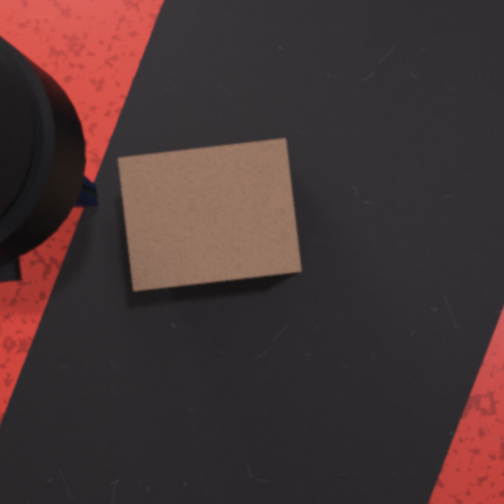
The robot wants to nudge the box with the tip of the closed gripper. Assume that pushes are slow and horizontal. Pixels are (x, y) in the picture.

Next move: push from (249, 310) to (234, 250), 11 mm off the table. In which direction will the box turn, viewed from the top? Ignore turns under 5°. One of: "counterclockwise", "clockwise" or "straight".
straight
